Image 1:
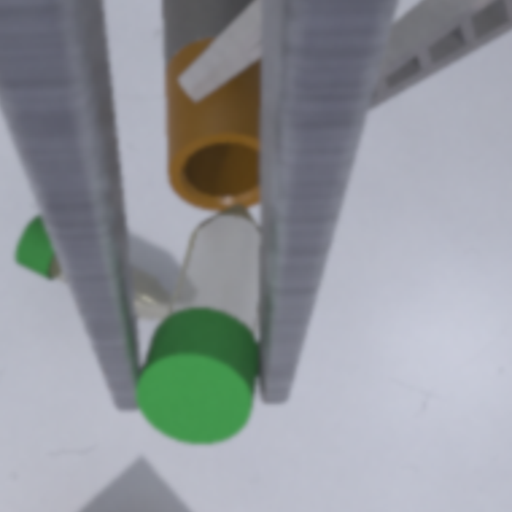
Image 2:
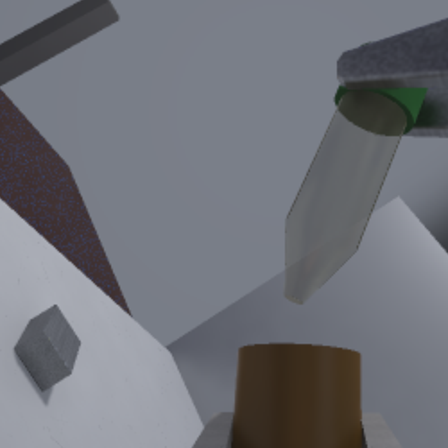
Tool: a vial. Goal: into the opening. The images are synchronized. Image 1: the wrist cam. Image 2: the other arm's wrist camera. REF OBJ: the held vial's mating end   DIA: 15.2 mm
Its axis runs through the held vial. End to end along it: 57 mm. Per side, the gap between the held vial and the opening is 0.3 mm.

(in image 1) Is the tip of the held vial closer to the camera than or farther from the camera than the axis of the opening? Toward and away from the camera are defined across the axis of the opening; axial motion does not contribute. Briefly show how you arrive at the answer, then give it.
Image 1: tip at (238, 212), opening at (225, 174)
Image 2: tip at (293, 299), opening at (299, 352)
Let g be the gap along the axis, d the offset away from image 1's camera, and s the offset to the right in image 1
s ≈ 2.0 mm
In image 1 it looks 7.3 mm out along the axis: 0.74 g + 0.67 d = 7.3
In image 2 it looks -1.4 mm across the axis (right is positive): -0.95 d - 0.31 s = -1.4
Solving: g = 9.1 mm, d = 0.8 mm
Answer: farther

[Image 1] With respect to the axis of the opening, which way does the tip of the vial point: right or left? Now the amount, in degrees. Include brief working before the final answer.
Tip at (238, 212)
50 mm back along its center line: (200, 374)
If it were straight, that would be at (255, 439)
The difference has a component of 49.3 px left
At about 6.1 px/mm, that's 49.3 / 6.1 = 8.1 mm
Its back end leans asin(8.1 / 50) = 9° that way, so its tip points right
Answer: 9° right

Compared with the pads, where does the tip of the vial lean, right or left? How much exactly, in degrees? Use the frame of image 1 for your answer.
10° right

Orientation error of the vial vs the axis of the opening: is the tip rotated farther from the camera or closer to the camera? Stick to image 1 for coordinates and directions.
farther

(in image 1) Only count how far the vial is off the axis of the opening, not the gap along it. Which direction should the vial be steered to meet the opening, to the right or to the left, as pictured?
It should be steered to the left.
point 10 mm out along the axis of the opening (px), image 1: (228, 214)
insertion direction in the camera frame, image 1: [-0.08, -0.85, 0.53]
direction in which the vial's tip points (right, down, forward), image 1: [0.09, -0.63, 0.77]
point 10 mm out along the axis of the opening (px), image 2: (301, 297)
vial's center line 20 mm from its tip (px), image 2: (332, 207)
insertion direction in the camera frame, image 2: [-0.04, 0.89, -0.45]
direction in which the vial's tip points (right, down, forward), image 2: [-0.40, 0.79, -0.46]
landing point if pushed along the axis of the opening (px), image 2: (291, 351)
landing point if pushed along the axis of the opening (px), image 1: (236, 176)

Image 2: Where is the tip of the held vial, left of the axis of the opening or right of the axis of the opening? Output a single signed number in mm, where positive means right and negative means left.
-1.4

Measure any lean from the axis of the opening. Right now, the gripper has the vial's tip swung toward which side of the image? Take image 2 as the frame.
Left
